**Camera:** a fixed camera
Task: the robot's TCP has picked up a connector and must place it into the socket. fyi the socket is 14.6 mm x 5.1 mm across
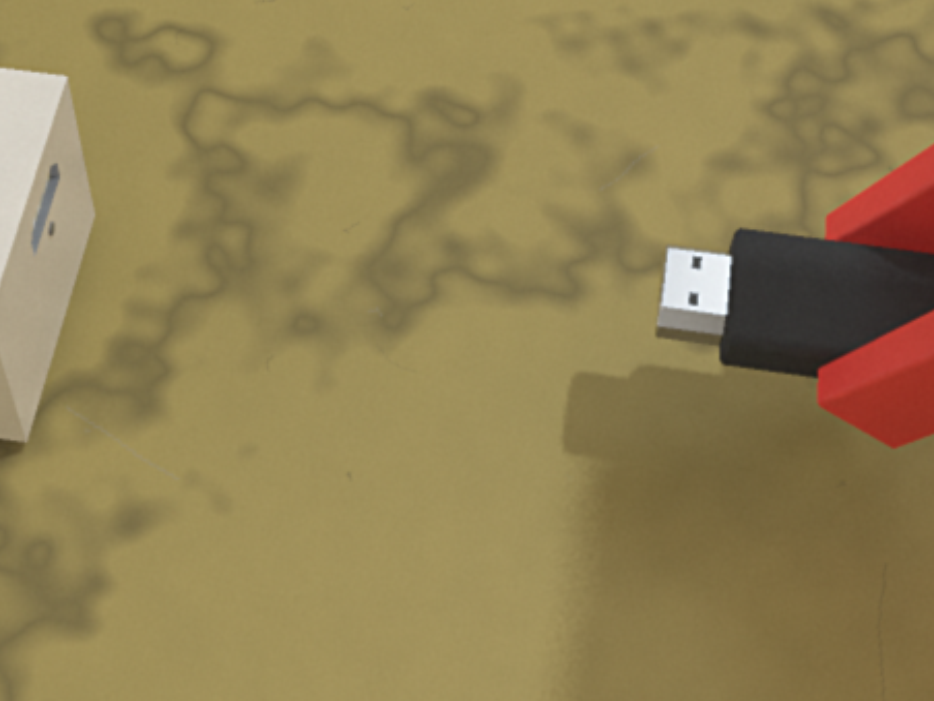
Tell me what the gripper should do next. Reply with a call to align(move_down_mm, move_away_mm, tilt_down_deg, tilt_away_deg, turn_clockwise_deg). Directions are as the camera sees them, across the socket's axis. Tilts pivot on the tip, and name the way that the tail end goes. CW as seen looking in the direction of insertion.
align(0.1, -0.1, 0, 0, 0)
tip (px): x=661, y=286
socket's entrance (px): x=45, y=204
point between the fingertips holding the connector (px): x=861, y=329
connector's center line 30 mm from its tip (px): x=882, y=316
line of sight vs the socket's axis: 74°
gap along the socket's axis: 87 mm
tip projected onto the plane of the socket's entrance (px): x=45, y=204
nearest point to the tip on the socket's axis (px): x=661, y=287
